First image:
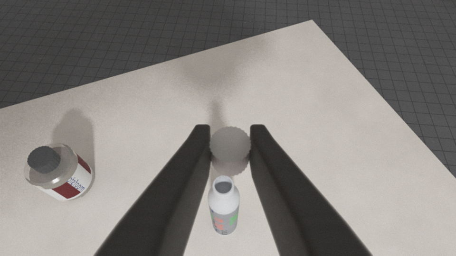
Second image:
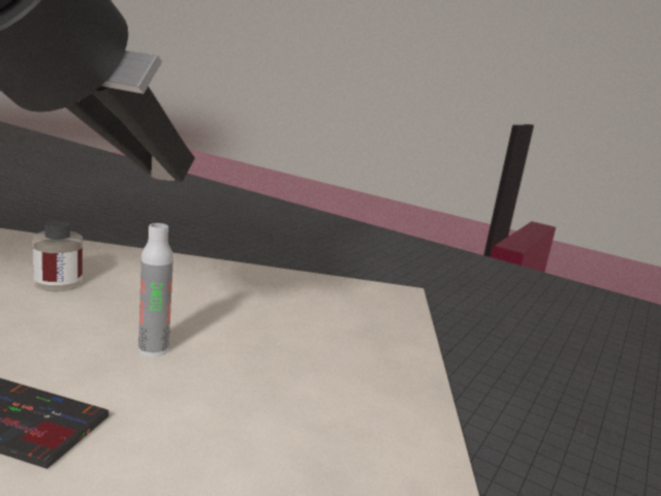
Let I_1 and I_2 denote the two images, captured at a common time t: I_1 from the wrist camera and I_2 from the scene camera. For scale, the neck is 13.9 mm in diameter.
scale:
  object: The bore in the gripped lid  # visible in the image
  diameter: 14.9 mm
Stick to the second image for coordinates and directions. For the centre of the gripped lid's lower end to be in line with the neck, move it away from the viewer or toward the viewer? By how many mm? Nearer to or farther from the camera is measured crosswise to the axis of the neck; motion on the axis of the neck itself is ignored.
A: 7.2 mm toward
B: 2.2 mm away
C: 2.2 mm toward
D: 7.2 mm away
B
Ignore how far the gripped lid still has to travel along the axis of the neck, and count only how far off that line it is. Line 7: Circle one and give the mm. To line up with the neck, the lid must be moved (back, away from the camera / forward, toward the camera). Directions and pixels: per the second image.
Back, away from the camera, 2.2 mm
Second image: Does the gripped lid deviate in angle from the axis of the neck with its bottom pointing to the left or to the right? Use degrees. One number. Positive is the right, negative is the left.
0
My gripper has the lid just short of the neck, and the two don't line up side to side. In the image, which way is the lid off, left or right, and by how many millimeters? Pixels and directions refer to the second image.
Right, 3.5 mm
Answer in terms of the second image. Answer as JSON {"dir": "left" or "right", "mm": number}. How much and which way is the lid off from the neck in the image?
{"dir": "right", "mm": 3.5}
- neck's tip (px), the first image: [223, 185]
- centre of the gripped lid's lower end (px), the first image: [230, 158]
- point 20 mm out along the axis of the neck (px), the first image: [222, 173]
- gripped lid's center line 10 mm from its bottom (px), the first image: [230, 150]
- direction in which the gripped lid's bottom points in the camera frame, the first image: [0.00, 0.53, 0.85]
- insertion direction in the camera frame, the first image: [0.00, 0.53, 0.85]
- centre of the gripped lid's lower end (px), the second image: [165, 177]
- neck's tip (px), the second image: [158, 225]
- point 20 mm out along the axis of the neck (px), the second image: [159, 200]
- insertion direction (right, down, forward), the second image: [-0.13, 0.95, 0.30]
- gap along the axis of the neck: 38.1 mm
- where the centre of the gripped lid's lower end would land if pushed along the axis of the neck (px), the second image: [163, 226]
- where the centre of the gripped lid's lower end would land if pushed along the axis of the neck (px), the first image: [229, 184]
